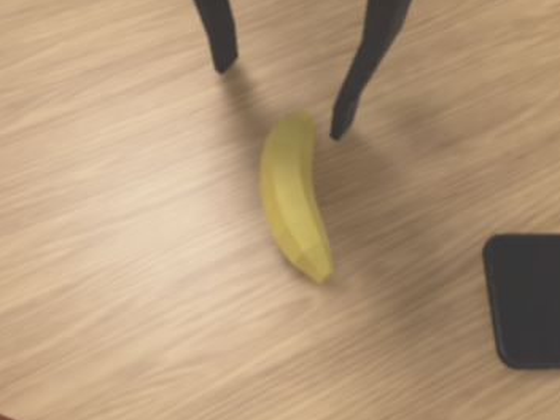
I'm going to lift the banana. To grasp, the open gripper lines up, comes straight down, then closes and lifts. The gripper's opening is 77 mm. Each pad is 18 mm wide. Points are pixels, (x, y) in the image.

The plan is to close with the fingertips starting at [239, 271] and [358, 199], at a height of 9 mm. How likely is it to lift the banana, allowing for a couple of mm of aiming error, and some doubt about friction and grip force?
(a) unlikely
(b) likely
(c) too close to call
b
